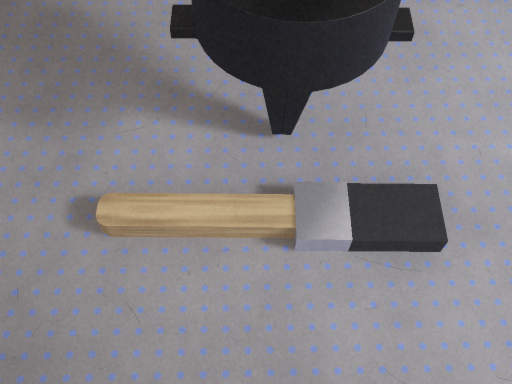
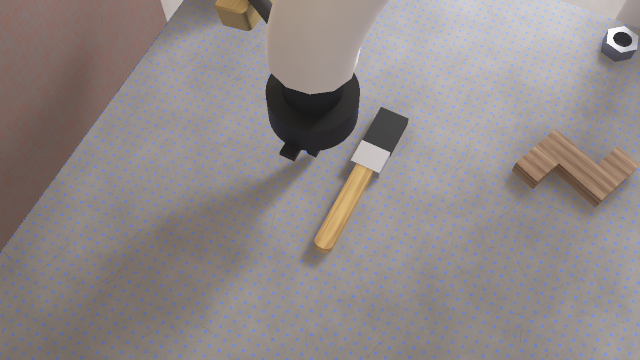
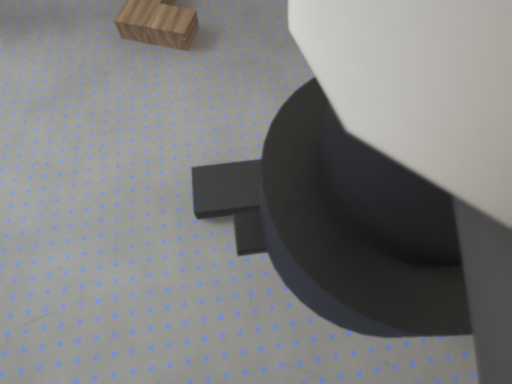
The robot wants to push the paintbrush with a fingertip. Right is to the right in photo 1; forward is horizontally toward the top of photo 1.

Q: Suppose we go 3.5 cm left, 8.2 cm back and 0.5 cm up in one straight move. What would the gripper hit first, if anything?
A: The paintbrush
